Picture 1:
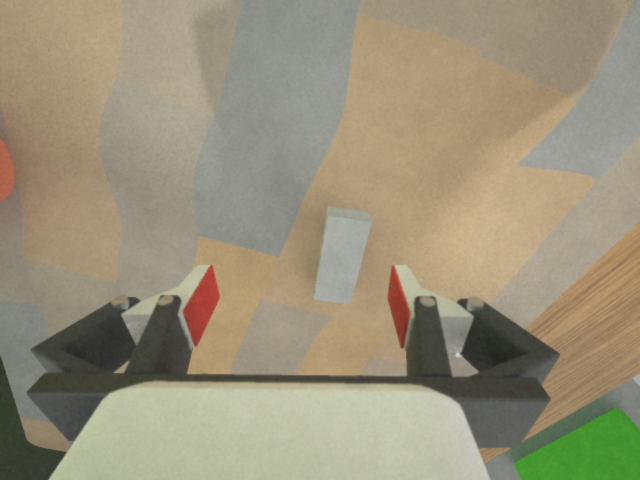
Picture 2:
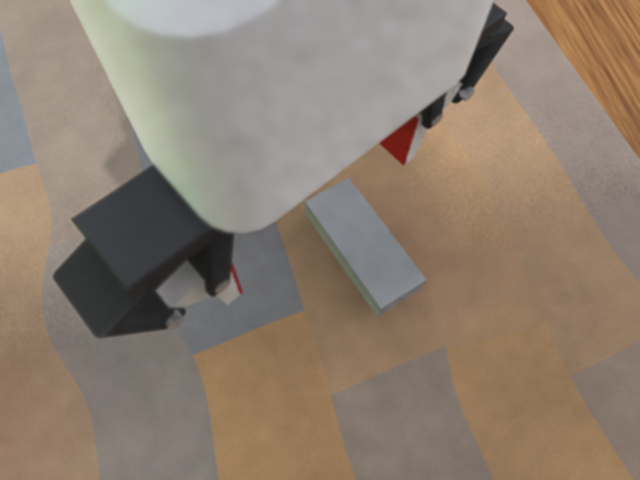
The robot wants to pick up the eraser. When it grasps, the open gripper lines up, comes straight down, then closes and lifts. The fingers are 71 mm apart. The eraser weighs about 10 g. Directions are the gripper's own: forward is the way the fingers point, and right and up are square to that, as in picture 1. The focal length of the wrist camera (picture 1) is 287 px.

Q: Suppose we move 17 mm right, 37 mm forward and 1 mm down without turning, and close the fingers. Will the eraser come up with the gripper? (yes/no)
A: yes

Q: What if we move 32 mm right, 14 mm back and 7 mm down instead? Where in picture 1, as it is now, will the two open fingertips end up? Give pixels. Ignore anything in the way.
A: [291, 318] and [479, 319]

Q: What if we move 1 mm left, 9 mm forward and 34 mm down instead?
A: [234, 323] and [376, 324]
